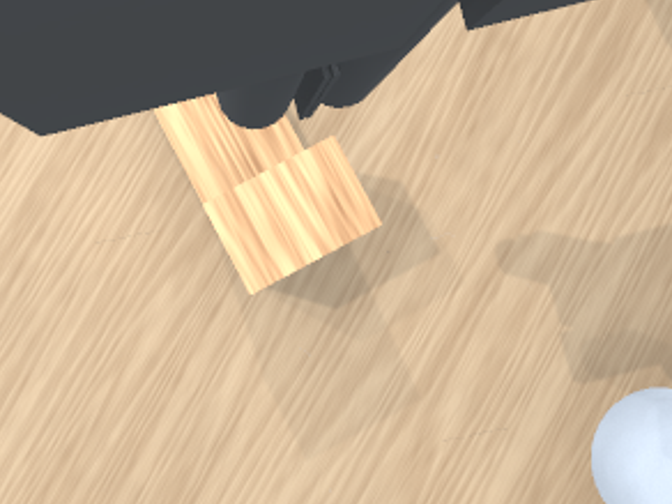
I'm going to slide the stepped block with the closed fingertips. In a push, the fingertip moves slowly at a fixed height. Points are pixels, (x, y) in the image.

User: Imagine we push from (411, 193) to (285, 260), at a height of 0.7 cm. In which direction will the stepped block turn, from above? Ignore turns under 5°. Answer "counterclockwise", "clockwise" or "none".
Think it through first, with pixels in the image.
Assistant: In the image, it goes mostly left.
The center of mass is at (269, 196). Projected to the push's height, it's at (265, 200).
The push's line passes below the center of mass.
Pushing left, below the center of mass, turns it clockwise.
Answer: clockwise
